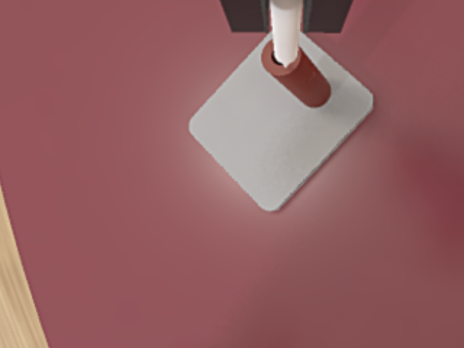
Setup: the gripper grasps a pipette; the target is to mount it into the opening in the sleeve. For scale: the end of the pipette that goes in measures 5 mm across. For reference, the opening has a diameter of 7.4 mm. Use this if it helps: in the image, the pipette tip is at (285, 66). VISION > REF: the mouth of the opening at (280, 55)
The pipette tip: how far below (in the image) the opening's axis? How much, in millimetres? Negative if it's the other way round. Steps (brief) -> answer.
Tip at (285, 66), opening at (280, 55)
Gap along the axis ≈ 1.4 mm
Pushed straight in, it lands at (286, 67)
Its miss has a component of 12.1 px toward the bottom of the picture
Scale that way ≈ 2.59 px/mm
Offset = 12.1 / 2.59 = 4.7 mm
Answer: 4.7

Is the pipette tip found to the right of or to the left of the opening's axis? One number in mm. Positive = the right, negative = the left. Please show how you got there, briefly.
Tip at (285, 66), opening at (280, 55)
Gap along the axis ≈ 1.4 mm
Pushed straight in, it lands at (286, 67)
Its miss has a component of 6.2 px to the right
Scale that way ≈ 2.61 px/mm
Offset = 6.2 / 2.61 = 2.4 mm
Answer: 2.4

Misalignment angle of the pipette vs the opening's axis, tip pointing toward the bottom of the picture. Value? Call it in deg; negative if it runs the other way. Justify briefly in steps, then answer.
Tip at (285, 66)
50 mm back along its center line: (286, 34)
If it were straight, that would be at (238, 18)
The difference has a component of 18.5 px toward the bottom of the picture
At about 3.27 px/mm, that's 18.5 / 3.27 = 5.7 mm
Its top leans asin(5.7 / 50) = 7° that way, so its tip points toward the top of the picture
Answer: -7

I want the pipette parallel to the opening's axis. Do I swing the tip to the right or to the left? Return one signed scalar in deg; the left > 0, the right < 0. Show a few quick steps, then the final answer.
Tip at (285, 66)
50 mm back along its center line: (286, 34)
If it were straight, that would be at (238, 18)
The difference has a component of 45.5 px to the right
At about 3.35 px/mm, that's 45.5 / 3.35 = 13.6 mm
Its top leans asin(13.6 / 50) = 16° that way, so its tip points to the left
Answer: -16

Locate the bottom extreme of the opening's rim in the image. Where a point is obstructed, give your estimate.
(280, 65)

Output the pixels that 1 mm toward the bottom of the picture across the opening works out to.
2.6

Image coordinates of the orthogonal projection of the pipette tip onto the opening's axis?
(279, 54)
